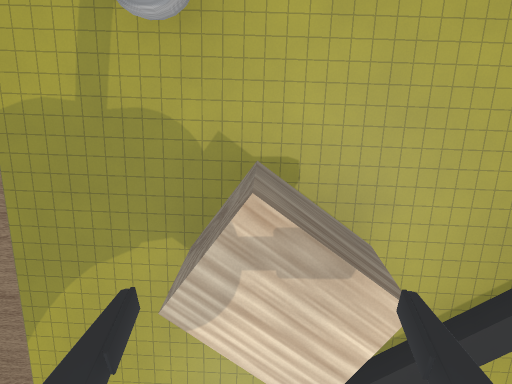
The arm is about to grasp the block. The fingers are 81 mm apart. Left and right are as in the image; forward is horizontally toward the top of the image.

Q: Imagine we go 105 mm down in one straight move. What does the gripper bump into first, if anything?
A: The block
